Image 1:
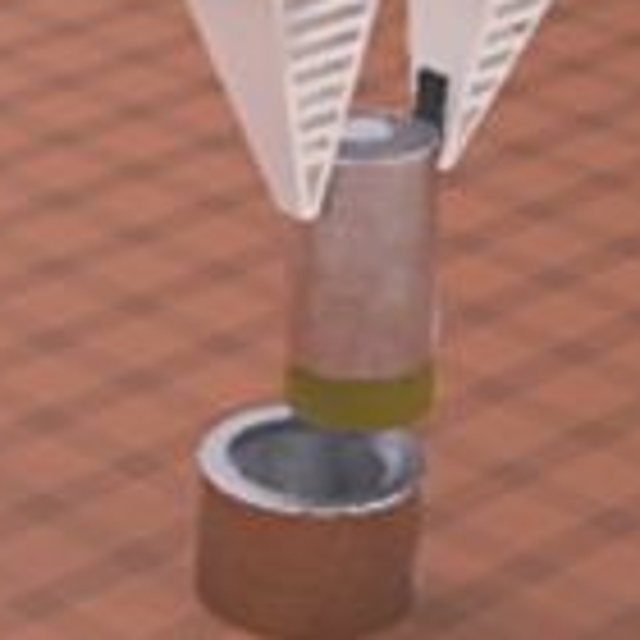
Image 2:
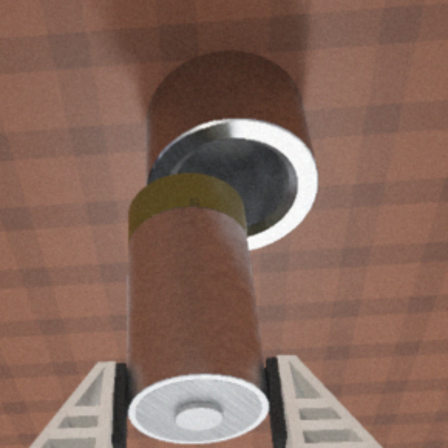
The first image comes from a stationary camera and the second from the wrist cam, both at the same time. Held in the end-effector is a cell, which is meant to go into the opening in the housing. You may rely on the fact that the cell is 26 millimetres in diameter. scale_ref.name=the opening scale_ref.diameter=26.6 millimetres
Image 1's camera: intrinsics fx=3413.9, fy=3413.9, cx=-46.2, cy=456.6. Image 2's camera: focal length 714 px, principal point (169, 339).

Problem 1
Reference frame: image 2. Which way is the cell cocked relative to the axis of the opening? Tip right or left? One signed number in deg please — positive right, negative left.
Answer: -1
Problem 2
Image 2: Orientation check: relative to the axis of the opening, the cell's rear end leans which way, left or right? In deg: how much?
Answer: Right, 1°
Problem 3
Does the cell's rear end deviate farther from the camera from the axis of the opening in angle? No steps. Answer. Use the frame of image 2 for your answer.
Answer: Yes
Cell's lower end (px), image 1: (358, 402)
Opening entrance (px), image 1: (312, 456)
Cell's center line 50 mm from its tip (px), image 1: (362, 134)
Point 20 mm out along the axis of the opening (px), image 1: (318, 353)
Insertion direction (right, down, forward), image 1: [0.00, 0.88, 0.47]
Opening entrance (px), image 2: (232, 192)
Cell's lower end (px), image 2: (186, 215)
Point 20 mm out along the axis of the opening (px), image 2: (238, 255)
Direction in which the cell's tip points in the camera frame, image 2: [-0.03, -0.82, 0.57]
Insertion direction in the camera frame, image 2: [-0.02, -0.79, 0.61]
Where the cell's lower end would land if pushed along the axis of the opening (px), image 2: (185, 194)
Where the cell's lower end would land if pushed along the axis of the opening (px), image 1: (356, 438)
